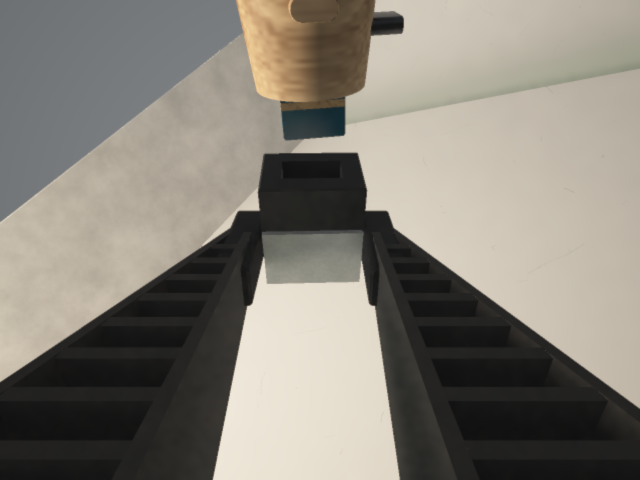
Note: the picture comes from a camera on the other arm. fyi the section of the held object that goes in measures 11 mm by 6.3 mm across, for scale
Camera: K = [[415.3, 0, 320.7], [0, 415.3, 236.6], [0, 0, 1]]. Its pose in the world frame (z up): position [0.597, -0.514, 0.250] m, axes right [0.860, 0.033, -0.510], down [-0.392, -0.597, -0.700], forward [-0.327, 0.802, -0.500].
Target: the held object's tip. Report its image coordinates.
[313, 131]
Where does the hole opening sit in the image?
[311, 169]
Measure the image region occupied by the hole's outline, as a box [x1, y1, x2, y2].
[280, 160, 343, 178]
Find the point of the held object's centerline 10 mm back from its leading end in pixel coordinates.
[310, 75]
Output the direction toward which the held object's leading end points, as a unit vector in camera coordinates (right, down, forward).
[0.04, 0.81, 0.59]
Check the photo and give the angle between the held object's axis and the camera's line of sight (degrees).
68
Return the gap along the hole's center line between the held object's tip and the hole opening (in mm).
7.6
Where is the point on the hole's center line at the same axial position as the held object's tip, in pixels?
[311, 132]
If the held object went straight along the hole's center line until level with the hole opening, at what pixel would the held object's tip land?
[313, 169]
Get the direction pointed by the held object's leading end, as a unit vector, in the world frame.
[-0.48, -0.01, -0.88]
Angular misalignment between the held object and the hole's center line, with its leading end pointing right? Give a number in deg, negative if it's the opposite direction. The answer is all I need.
2
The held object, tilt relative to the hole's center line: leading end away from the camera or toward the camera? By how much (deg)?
1 deg toward
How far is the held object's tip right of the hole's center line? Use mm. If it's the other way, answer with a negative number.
0.3
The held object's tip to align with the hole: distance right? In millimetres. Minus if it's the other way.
-0.3
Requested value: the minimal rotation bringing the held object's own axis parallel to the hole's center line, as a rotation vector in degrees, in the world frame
[1, 2, -1]
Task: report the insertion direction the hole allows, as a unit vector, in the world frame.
[-0.52, 0.01, -0.86]
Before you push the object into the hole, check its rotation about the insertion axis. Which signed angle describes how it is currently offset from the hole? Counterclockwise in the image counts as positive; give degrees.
+4°
